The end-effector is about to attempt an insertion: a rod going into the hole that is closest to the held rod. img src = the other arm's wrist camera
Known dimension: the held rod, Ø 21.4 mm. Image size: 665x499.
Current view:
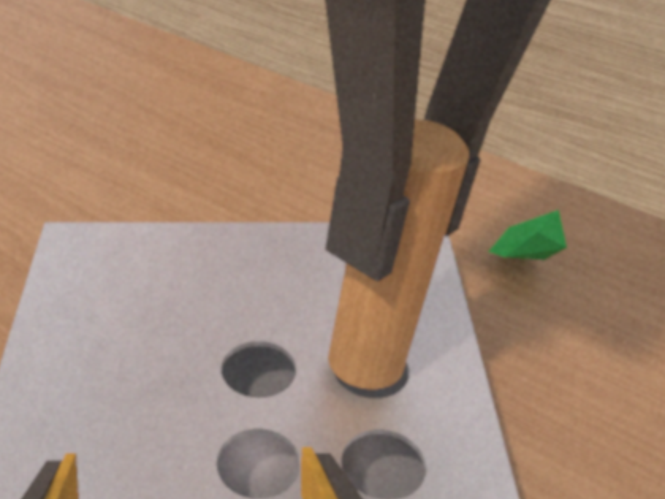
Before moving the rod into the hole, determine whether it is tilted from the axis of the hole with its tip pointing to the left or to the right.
left

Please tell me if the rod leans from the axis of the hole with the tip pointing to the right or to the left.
left

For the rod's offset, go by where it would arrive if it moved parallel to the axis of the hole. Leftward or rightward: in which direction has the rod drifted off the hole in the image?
Leftward

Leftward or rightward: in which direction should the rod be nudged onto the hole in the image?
Rightward

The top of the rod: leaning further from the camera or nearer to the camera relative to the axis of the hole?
further

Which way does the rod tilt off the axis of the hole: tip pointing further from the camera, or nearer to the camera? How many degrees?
4 degrees nearer
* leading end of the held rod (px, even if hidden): [364, 366]
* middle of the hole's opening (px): [371, 369]
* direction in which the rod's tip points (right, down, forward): [-0.05, 0.70, 0.71]

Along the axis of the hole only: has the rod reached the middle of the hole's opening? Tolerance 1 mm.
yes
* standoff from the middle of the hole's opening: 0.9 mm
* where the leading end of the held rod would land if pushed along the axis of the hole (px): [364, 368]
